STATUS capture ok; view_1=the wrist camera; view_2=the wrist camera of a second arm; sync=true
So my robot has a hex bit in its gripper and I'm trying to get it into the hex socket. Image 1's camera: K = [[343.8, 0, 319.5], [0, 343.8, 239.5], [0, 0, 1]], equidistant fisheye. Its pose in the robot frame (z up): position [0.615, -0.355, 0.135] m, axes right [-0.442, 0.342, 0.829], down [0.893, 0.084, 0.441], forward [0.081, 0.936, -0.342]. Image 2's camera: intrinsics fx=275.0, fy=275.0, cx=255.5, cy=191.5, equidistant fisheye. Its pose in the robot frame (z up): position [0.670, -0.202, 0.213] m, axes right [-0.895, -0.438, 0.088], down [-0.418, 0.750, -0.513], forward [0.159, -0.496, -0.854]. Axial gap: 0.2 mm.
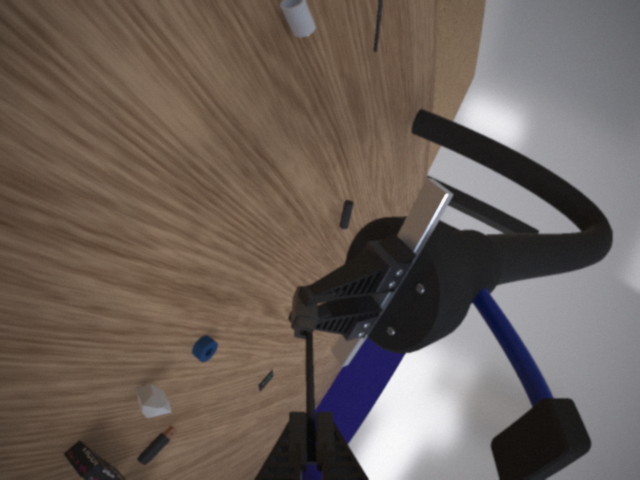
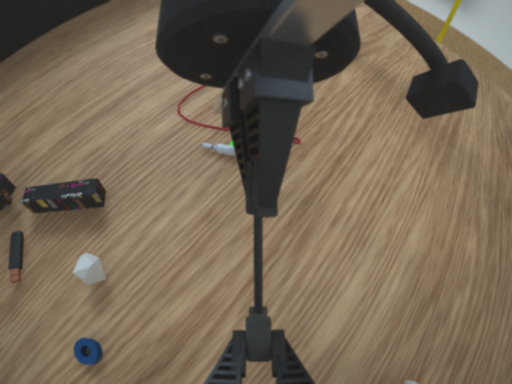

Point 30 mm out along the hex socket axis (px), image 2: (257, 240)
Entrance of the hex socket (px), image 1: (303, 333)

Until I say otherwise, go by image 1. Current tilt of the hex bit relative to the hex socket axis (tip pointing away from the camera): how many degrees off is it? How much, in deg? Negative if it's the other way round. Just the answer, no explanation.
0

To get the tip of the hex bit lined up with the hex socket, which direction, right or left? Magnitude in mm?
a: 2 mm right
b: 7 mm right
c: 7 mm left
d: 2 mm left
d

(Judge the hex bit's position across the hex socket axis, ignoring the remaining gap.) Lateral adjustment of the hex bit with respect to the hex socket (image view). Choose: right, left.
Left
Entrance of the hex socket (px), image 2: (258, 310)
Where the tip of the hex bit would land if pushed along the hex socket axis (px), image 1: (309, 334)

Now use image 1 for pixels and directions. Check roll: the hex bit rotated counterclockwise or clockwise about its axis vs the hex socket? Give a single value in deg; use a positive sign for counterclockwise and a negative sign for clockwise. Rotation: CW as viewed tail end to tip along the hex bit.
18

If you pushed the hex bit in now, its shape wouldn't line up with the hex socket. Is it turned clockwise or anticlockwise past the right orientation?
It's turned anticlockwise past it.
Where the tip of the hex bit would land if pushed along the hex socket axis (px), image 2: (258, 312)
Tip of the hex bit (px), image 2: (258, 312)
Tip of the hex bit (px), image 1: (309, 334)
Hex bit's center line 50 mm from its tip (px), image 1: (311, 441)

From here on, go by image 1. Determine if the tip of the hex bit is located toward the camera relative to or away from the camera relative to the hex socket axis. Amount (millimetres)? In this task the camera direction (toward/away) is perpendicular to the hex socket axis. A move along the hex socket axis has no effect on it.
Away, 1 mm

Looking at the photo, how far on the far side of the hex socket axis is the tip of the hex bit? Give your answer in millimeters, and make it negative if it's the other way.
1
